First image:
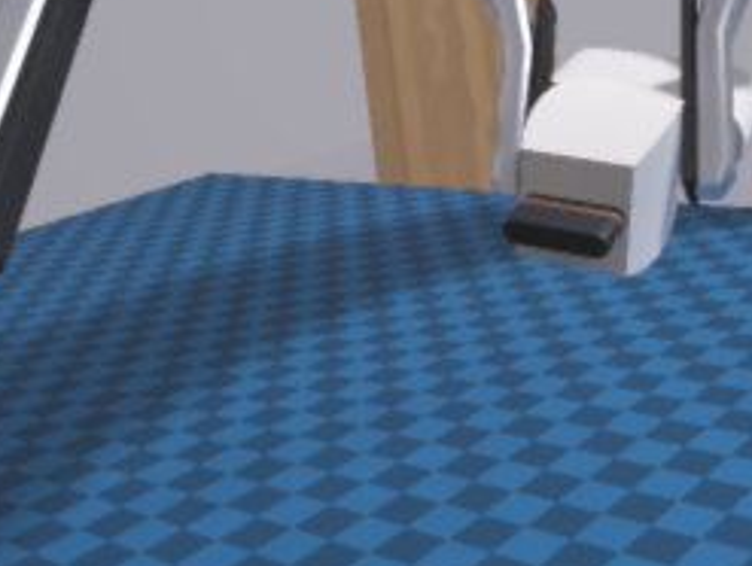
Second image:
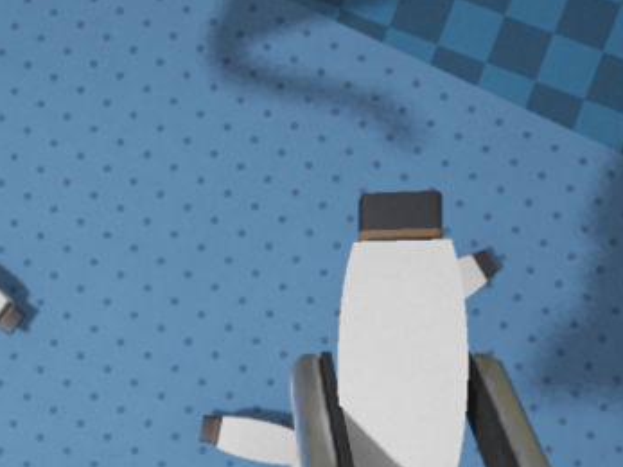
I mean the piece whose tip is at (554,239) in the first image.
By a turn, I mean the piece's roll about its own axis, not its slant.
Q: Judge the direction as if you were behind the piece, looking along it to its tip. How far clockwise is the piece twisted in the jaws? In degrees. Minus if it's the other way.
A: -12
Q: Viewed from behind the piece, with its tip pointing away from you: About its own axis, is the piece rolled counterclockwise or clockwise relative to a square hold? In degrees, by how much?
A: 12° counterclockwise
